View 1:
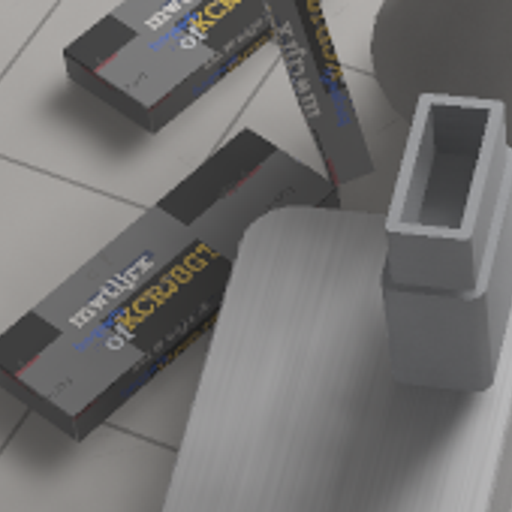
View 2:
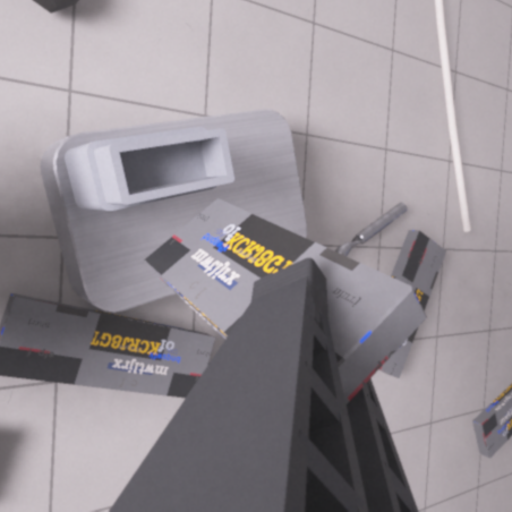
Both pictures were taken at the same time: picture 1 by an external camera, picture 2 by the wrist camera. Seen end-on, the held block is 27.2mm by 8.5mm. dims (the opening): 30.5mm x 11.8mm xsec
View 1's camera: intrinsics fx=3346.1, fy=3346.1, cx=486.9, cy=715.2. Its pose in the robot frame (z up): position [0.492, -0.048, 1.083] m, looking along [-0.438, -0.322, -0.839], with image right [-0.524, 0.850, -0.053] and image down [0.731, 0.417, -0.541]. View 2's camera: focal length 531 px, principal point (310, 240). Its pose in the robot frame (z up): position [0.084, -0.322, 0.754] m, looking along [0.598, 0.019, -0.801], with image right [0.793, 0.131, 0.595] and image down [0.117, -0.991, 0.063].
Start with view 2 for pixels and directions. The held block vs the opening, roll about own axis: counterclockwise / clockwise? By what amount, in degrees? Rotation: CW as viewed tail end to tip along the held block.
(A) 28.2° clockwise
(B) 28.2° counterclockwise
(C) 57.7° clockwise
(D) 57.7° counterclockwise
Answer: B
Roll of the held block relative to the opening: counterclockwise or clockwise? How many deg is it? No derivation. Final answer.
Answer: counterclockwise, 28.2°
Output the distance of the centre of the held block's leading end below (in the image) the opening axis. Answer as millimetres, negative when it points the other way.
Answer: 21
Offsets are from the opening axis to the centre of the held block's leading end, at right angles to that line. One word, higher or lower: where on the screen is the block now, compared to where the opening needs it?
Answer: lower
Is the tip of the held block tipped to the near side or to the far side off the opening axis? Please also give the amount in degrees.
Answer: far side, 1.6°
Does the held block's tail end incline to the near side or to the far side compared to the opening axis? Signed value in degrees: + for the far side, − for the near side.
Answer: -1.6
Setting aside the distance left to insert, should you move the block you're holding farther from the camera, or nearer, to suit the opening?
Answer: Nearer
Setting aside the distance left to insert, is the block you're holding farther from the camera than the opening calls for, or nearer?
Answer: Farther
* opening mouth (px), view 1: (445, 165)
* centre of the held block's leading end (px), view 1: (336, 137)
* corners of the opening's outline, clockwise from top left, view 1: (430, 103), (490, 109), (460, 229), (398, 222)
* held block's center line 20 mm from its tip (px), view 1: (309, 57)
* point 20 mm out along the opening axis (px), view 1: (438, 91)
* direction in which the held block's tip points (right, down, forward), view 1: [0.22, 0.61, 0.76]
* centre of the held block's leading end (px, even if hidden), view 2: (189, 238)
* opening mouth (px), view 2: (176, 164)
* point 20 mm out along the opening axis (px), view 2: (207, 160)
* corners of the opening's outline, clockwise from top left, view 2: (119, 152), (219, 136), (226, 175), (129, 195)
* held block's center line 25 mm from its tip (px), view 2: (227, 263)
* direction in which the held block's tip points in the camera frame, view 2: [-0.56, -0.25, 0.79]
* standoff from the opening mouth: 3 mm
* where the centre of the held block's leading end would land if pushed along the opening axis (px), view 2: (186, 237)
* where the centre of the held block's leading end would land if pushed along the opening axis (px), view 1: (337, 146)
